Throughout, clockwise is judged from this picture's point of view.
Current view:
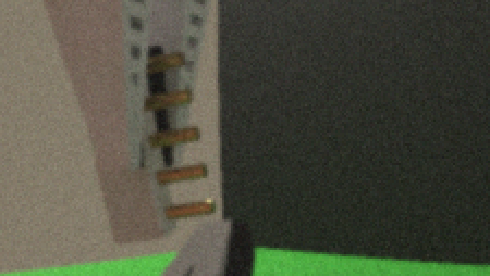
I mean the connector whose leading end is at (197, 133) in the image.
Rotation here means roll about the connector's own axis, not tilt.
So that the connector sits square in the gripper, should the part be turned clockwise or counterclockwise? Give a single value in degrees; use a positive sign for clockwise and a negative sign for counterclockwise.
10
